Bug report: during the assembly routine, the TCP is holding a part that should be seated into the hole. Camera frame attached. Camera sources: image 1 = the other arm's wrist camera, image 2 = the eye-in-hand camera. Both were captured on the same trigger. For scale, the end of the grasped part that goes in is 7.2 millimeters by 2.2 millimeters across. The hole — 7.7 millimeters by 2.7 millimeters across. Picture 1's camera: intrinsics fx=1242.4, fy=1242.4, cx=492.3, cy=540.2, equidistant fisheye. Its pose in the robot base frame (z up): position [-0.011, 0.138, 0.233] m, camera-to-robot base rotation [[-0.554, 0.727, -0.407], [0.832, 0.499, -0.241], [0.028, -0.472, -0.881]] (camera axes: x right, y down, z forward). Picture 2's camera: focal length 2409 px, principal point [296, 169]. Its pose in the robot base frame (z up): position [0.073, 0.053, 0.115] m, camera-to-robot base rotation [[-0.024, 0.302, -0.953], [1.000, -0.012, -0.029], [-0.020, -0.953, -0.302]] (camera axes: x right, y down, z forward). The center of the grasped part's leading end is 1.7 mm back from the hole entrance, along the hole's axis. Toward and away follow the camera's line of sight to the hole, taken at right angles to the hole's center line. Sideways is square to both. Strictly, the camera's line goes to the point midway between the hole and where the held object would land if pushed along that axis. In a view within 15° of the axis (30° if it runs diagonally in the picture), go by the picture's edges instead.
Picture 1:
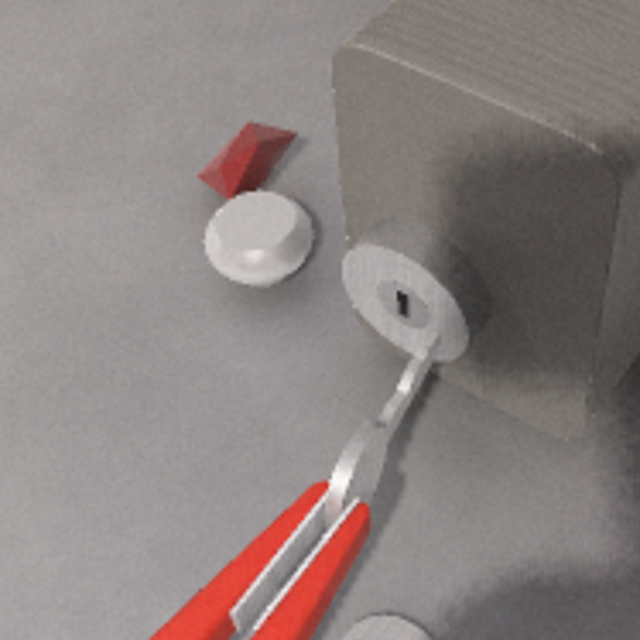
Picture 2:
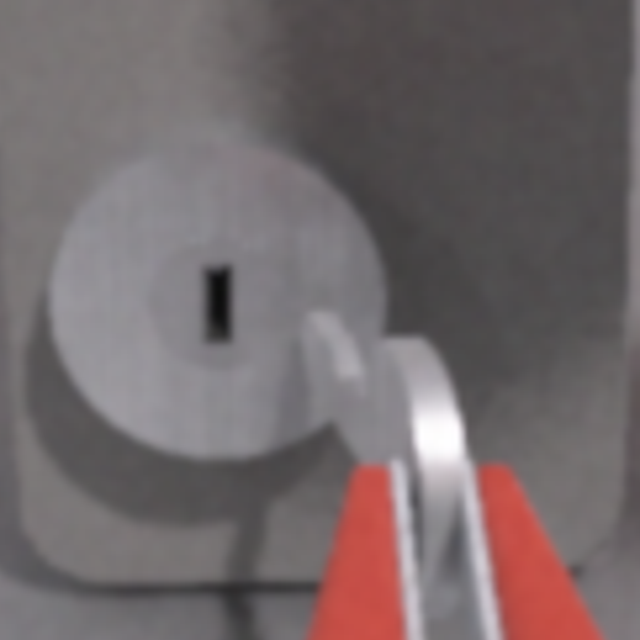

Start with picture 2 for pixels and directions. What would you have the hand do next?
Tilt the part's tail end 11 deg to the left and 4 deg further from the camera, pivoting on its tip. Shift the part 9 mm to the left and 2 mm nearer to the camera. Then slide it straight in.
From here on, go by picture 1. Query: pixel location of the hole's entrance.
[403, 304]
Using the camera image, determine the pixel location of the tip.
[435, 336]
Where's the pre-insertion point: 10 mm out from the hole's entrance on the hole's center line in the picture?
[375, 337]
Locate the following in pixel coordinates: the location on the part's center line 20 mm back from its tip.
[395, 407]
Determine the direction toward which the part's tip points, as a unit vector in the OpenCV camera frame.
[0.36, -0.78, 0.51]
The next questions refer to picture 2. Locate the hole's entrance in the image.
[218, 304]
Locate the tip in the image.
[313, 333]
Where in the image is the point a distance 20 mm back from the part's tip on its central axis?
[359, 402]
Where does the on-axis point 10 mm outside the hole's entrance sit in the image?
[214, 344]
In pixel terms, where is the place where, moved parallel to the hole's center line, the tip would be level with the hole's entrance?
[313, 326]
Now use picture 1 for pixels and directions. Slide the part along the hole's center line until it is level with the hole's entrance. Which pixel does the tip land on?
[439, 330]
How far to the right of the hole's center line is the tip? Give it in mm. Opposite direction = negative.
9
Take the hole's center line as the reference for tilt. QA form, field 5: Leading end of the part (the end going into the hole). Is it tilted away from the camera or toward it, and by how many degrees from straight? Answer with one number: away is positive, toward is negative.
8°
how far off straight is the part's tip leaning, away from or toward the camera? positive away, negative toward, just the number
+8°
